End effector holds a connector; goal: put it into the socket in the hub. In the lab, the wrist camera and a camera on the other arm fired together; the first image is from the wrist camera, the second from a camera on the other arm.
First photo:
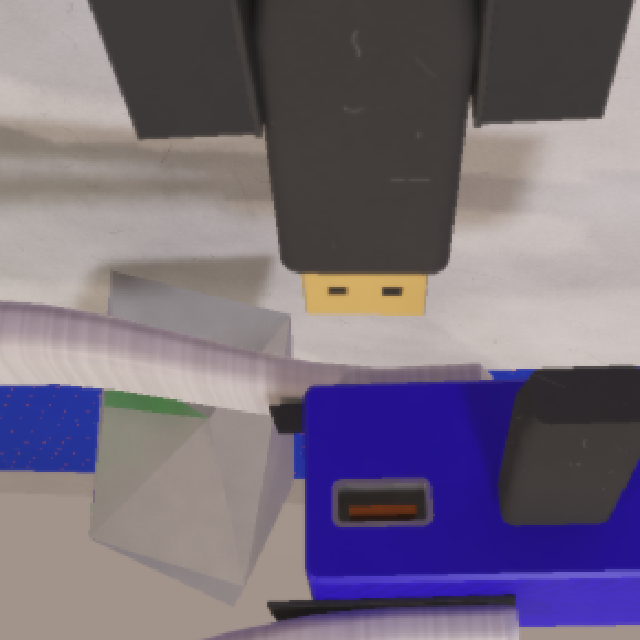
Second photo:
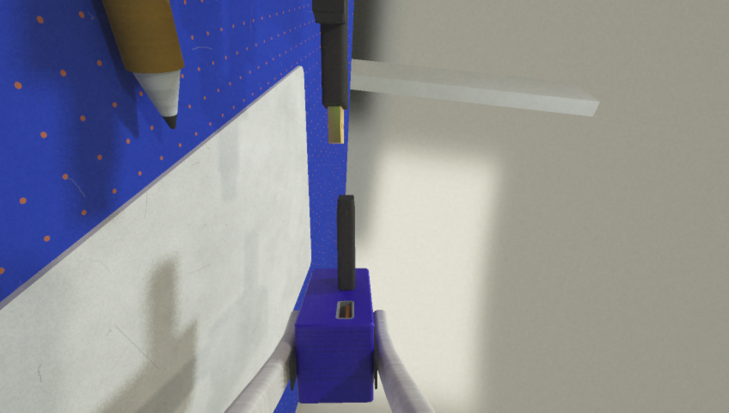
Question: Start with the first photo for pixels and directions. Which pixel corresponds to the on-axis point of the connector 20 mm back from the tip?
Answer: (364,196)

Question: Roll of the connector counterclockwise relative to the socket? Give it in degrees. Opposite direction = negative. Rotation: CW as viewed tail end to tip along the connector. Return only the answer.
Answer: -2

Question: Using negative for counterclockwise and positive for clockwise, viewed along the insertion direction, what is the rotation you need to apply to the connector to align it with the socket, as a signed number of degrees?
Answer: -2°

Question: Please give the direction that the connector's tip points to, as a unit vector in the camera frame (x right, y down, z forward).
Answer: [0.05, 0.56, 0.83]

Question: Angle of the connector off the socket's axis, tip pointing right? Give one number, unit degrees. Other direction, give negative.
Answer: -1

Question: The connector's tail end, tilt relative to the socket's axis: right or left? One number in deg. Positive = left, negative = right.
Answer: -1

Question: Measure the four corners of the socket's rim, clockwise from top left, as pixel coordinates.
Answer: (337,485), (425,483), (427,519), (338,522)

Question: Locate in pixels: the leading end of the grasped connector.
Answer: (364,295)

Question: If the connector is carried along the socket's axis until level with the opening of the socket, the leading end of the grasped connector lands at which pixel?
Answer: (375,486)

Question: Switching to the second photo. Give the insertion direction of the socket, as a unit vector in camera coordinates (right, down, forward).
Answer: [0.00, 0.98, 0.21]

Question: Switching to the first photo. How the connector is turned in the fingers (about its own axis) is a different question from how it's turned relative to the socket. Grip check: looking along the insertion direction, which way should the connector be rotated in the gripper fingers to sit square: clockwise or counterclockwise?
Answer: Counterclockwise

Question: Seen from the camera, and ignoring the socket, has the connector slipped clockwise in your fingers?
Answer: Yes

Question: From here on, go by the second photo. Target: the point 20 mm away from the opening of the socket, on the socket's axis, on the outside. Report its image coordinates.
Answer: (344,261)

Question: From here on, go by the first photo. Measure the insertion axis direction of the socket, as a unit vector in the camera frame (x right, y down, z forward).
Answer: [0.07, 0.56, 0.82]

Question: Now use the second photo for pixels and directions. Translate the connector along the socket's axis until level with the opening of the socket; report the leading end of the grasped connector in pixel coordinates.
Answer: (339,310)

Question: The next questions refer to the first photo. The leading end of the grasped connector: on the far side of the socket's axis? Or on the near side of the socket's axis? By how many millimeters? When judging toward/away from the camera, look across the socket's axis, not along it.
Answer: far side, 2.4 mm

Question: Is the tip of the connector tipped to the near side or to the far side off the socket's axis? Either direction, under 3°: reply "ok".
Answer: ok

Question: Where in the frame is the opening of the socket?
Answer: (382,502)

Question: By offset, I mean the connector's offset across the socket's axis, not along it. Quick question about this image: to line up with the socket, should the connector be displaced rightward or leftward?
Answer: It should be displaced rightward.

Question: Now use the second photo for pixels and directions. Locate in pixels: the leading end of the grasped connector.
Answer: (336,143)

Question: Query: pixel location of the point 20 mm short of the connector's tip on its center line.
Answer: (335,82)

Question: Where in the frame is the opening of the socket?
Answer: (345,309)

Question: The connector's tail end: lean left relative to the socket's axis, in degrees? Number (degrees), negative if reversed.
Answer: 0
